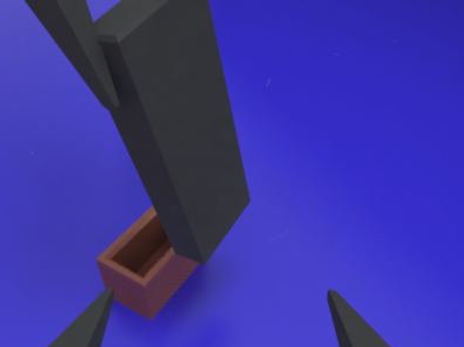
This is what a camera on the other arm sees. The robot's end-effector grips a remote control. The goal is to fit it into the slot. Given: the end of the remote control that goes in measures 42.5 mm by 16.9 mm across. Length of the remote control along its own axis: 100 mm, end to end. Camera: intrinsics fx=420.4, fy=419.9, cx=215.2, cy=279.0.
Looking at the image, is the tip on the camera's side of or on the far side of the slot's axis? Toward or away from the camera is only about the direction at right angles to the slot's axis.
Camera's side
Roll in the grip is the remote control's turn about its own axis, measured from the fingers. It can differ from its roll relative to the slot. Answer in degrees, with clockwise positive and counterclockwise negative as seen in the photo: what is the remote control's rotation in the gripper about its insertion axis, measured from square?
+3°
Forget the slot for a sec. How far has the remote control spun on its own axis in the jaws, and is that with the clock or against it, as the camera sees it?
3 degrees with the clock
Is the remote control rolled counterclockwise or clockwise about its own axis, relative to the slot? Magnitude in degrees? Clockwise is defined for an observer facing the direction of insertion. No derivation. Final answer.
0°
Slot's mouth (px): (153, 237)
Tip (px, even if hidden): (214, 228)
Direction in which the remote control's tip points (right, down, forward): [0.22, 0.58, 0.78]
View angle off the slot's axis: 43°
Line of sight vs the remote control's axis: 45°
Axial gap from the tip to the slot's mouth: 23.4 mm
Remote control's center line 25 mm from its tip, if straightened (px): (216, 188)
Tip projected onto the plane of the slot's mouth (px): (213, 259)
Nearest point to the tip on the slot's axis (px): (149, 205)
